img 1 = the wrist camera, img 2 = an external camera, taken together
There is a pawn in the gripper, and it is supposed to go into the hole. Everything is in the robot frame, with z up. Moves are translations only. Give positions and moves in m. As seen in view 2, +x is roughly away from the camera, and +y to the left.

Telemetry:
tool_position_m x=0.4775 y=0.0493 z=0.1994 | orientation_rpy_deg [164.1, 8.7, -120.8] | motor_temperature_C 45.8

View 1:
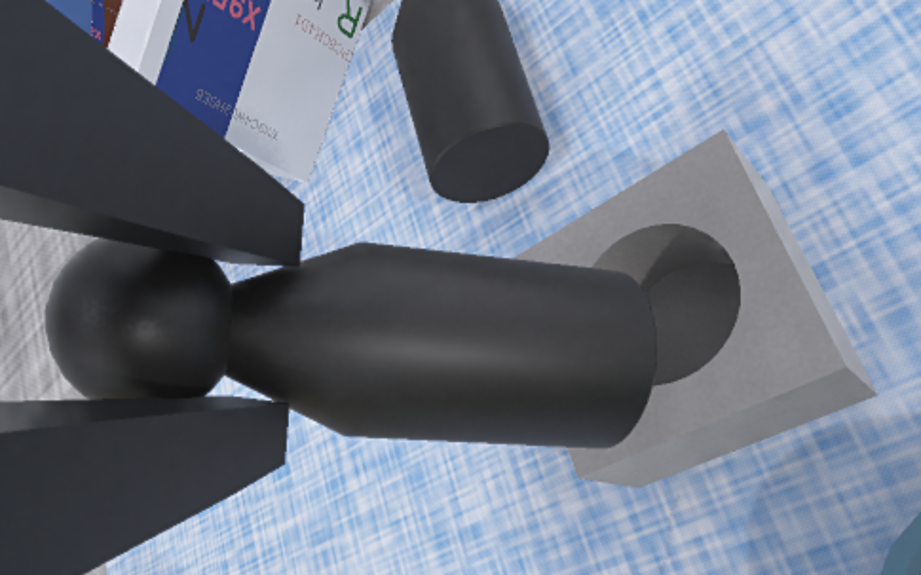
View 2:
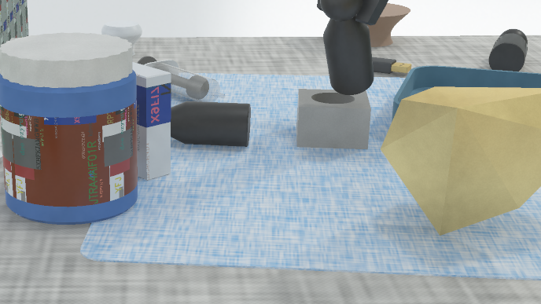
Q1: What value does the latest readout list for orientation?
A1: [164.1, 8.7, -120.8]
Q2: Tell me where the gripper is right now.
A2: x=0.4775 y=0.0493 z=0.1994
